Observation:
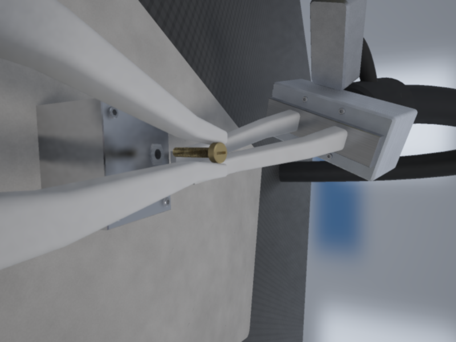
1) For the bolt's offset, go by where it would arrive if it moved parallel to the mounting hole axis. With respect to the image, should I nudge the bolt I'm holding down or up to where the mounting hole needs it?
down
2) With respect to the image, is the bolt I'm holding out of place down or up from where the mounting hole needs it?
up
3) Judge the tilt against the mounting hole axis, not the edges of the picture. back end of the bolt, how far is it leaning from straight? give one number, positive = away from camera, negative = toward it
-16°
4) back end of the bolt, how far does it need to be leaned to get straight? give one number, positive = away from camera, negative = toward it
+16°
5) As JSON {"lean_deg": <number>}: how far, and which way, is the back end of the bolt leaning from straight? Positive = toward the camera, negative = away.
{"lean_deg": 16}
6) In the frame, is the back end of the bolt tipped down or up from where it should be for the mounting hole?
down
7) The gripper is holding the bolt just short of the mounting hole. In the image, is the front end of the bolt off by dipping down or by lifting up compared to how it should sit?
up
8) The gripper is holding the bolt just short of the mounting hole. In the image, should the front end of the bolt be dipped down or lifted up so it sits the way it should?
down
